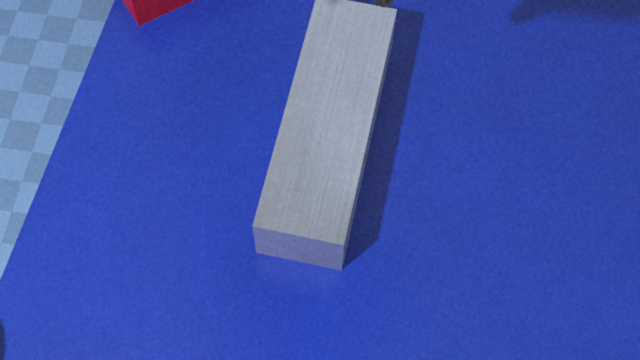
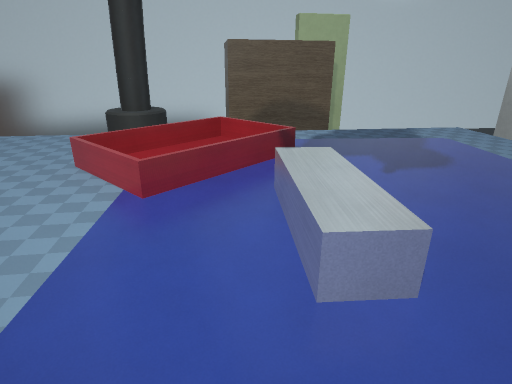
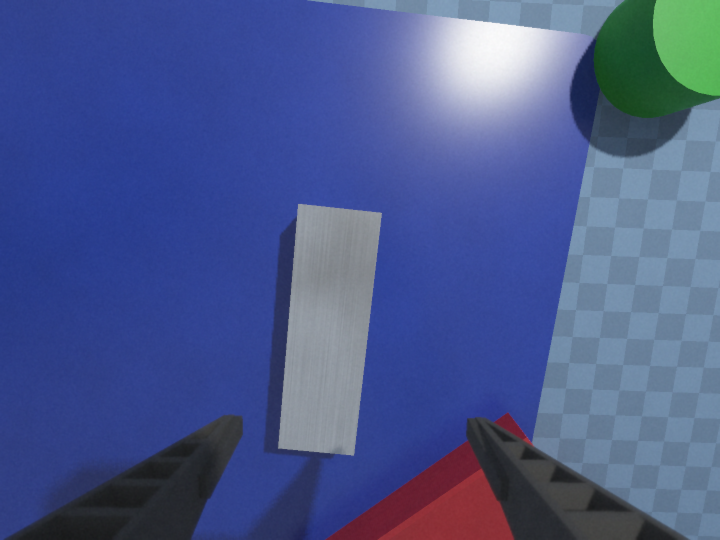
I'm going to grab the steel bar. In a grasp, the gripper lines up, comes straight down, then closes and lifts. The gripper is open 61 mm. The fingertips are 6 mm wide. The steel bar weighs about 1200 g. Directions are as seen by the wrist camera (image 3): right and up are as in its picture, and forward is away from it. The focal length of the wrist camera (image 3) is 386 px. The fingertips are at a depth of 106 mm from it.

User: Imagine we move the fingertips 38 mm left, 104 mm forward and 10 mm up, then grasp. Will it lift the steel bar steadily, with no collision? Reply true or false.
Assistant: false

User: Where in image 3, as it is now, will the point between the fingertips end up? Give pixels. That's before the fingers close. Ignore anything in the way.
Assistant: [287, 329]

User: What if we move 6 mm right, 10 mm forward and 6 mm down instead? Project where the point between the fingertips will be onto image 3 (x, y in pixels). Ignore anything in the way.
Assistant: [374, 433]

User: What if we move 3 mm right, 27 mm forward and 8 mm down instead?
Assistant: [364, 416]

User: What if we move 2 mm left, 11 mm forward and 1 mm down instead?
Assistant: [350, 412]

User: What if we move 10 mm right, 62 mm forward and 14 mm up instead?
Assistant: [380, 335]
